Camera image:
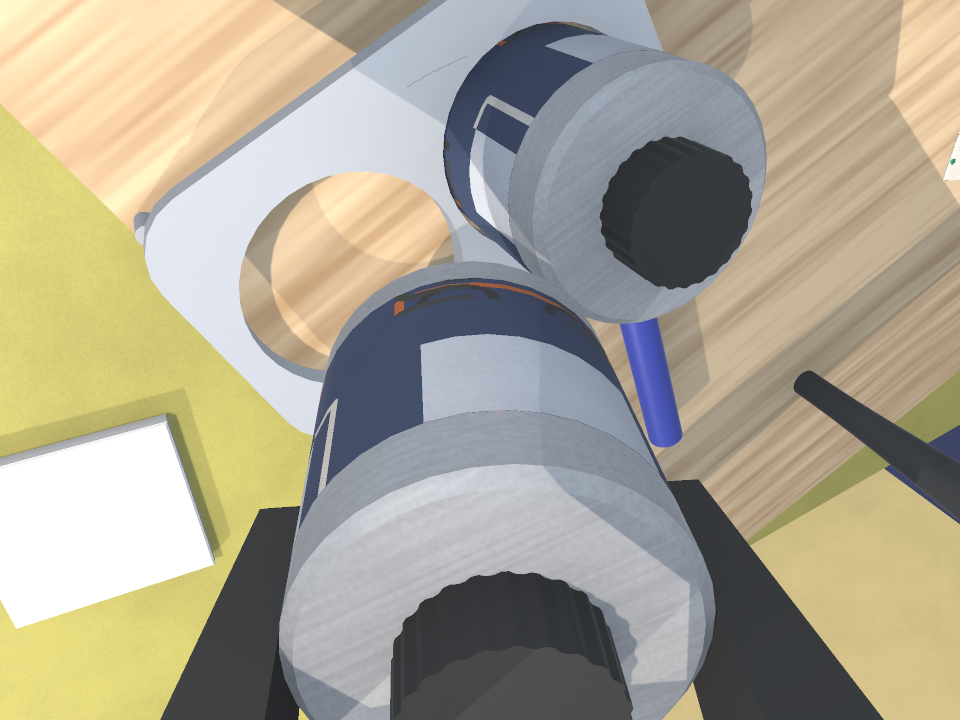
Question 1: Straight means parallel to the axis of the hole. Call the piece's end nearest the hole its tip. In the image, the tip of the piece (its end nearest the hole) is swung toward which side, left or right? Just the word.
right
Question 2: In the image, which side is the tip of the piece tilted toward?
Right
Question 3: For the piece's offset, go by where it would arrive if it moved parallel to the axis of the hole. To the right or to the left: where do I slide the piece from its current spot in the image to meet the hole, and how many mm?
To the left, 8 mm
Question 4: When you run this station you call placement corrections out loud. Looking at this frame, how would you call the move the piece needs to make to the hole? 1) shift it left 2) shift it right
1
